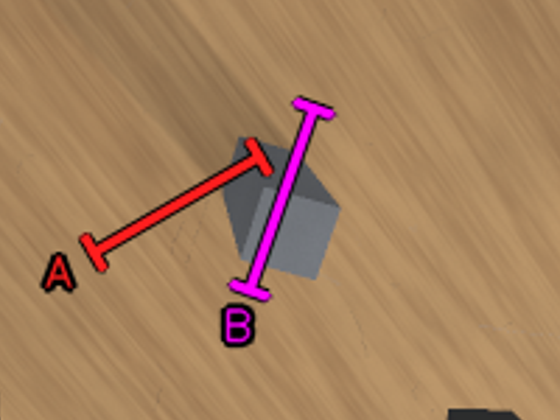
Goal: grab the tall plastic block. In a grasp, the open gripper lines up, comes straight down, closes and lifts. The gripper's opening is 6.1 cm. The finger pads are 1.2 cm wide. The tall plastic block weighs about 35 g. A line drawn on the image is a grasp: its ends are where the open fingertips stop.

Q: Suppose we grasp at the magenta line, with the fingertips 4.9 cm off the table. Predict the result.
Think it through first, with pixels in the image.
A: Open fingertips: (249, 290) and (313, 108)
Way in: clear.
The fingers overlap it by 3.2 cm from their tips.
Width at the pads: 2.1 cm
Once gripped, the pads press on it head-on.
Weight: about 35 g
Center of mass: (272, 198), 0.1 cm horizontally from the middle of where it's gripped
The pads can hold that.
Answer: It's held firmly, and lifts cleanly.
